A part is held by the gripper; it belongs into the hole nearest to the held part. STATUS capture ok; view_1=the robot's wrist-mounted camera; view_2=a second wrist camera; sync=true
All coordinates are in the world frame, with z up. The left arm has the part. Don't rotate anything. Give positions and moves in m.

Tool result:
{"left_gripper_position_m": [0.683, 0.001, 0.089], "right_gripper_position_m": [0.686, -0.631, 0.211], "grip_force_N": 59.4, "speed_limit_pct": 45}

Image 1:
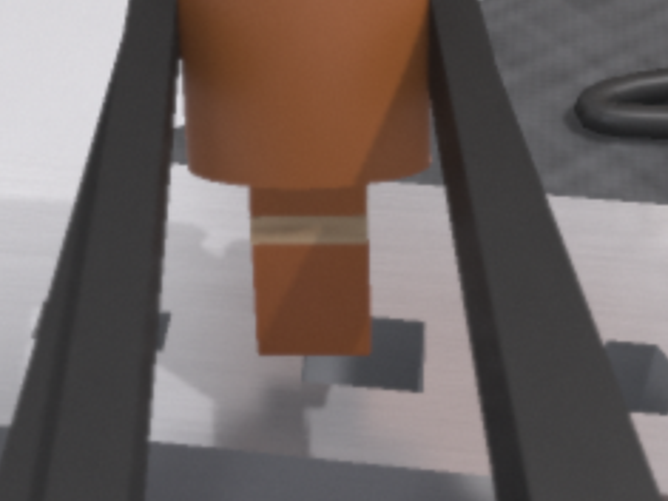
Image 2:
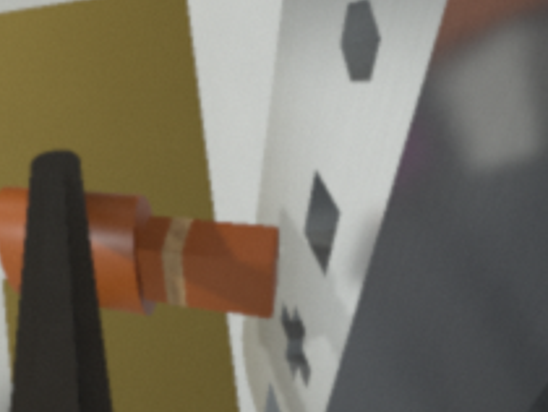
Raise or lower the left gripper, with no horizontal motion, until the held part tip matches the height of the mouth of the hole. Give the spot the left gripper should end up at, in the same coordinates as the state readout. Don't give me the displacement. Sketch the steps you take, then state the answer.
Now at [0.683, 0.001, 0.089]
Move by [0.000, 0.000, -0.008]
x: 0.683 + 0.000 = 0.683
y: 0.001 + 0.000 = 0.001
z: 0.089 - 0.008 = 0.081
Answer: [0.683, 0.001, 0.081]
